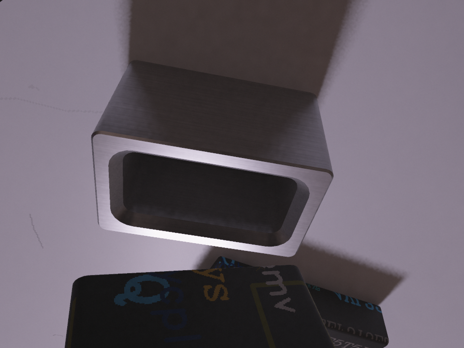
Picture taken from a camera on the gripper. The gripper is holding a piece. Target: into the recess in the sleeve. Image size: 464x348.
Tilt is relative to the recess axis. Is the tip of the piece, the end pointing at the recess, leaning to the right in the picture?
No

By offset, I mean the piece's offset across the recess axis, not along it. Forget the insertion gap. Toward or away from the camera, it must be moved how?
Away from the camera

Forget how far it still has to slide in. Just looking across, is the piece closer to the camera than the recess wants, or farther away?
closer

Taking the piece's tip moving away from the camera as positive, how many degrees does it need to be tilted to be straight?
-8.2°
